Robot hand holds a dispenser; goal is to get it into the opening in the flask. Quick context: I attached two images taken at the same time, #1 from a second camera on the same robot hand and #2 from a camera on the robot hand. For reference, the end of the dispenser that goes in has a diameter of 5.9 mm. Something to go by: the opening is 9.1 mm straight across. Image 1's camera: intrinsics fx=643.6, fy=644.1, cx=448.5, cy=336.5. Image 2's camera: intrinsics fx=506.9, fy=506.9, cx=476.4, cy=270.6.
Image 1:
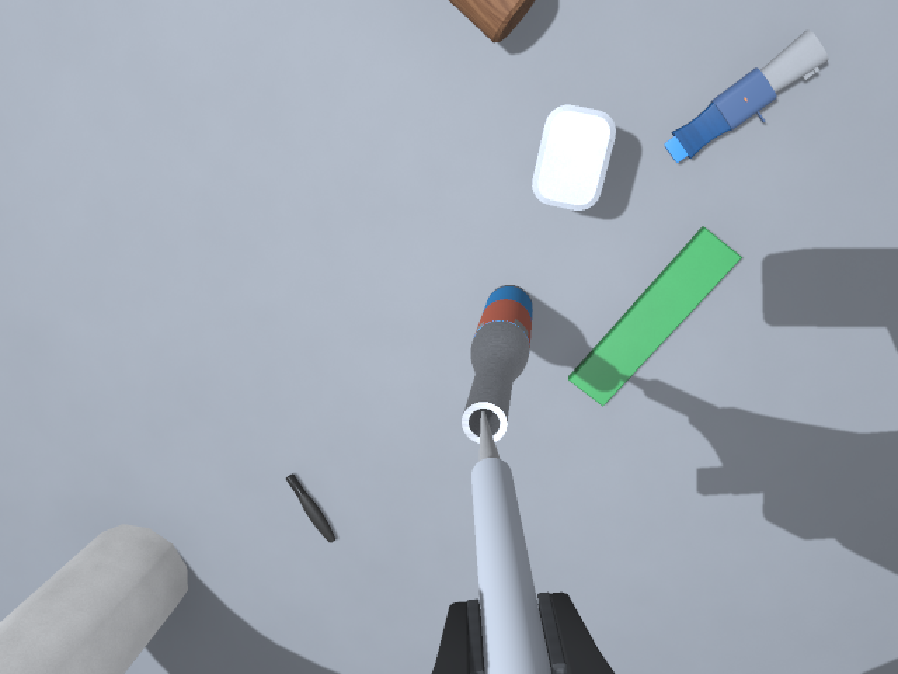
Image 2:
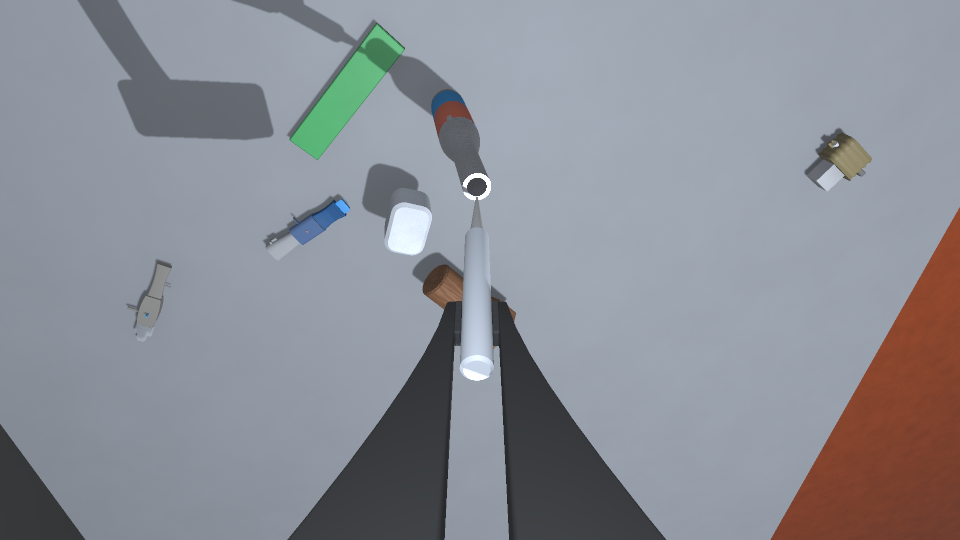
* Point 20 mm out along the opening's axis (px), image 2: (483, 205)
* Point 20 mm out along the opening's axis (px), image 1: (477, 455)
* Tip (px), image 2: (476, 198)
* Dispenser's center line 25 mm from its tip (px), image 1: (488, 452)

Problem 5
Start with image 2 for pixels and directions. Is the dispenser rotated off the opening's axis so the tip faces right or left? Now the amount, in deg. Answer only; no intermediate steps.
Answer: Right, 7.8°

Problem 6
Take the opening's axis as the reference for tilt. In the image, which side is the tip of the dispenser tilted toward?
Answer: Right
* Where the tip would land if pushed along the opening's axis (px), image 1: (484, 409)

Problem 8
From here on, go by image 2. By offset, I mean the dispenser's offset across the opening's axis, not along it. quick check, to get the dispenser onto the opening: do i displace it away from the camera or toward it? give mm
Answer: toward the camera, 3.9 mm

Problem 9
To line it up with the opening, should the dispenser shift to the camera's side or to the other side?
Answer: the camera's side
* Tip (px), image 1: (483, 413)
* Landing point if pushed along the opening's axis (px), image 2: (476, 195)
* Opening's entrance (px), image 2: (476, 187)
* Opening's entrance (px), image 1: (484, 423)

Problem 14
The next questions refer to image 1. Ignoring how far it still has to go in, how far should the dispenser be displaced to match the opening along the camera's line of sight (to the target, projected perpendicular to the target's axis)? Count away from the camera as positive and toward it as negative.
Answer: +4.1 mm
